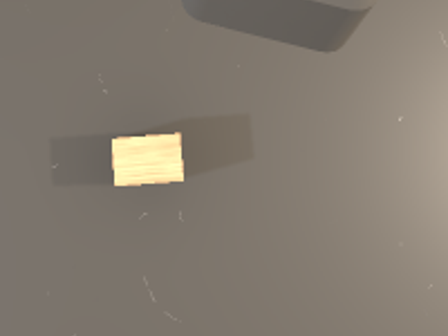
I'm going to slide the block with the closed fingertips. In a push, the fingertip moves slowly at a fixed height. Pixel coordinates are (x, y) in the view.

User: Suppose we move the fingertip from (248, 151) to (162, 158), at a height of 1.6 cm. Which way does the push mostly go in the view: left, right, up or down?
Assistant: left

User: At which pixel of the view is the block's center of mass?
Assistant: (146, 159)

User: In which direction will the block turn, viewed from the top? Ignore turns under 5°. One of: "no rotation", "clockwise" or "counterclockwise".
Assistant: no rotation
